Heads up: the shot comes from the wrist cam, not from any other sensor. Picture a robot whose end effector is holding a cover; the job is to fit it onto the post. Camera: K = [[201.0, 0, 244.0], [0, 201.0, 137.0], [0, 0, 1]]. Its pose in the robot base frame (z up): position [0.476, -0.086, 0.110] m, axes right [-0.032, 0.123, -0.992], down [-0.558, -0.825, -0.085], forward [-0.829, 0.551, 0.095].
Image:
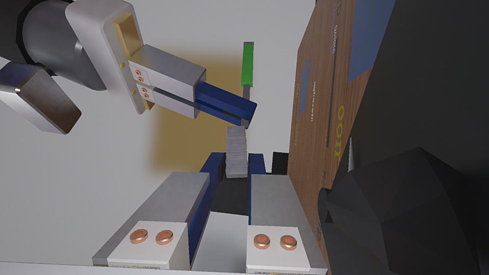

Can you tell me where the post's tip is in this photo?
(244, 127)
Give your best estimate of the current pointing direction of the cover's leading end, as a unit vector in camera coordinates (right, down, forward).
[-0.04, -0.83, 0.56]
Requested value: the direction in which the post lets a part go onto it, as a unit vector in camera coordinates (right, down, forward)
[0.04, -0.83, 0.56]
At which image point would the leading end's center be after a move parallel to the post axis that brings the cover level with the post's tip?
(236, 127)
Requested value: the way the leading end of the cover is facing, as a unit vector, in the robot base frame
[0.00, 0.99, 0.16]
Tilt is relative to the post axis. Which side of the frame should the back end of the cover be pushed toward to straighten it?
Left
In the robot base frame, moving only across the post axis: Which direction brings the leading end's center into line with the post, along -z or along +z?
-z
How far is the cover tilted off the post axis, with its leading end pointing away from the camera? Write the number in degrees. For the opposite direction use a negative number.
0
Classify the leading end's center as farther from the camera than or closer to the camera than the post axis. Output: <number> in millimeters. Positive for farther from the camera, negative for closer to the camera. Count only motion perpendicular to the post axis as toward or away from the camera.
+0.7
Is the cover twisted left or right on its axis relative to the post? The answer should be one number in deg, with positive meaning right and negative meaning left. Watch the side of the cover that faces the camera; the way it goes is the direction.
0
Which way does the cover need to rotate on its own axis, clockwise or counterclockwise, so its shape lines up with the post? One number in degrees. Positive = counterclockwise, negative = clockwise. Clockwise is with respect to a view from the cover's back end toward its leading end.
0
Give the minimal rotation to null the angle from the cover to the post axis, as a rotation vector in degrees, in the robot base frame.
[-4, 0, 0]
